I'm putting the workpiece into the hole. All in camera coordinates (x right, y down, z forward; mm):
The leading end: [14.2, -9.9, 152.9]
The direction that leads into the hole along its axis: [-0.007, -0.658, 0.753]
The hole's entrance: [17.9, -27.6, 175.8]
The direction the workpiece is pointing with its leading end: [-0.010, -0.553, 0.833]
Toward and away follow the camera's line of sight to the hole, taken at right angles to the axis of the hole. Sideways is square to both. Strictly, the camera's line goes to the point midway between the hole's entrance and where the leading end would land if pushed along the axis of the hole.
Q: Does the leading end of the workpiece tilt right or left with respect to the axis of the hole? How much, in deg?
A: Left, 1.5°
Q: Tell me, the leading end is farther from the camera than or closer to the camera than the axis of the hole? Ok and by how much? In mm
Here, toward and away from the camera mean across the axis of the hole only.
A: Closer, 2.4 mm
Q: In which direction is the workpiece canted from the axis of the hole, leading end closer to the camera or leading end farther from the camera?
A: Farther
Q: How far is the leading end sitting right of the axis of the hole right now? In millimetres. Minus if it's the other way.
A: -3.5
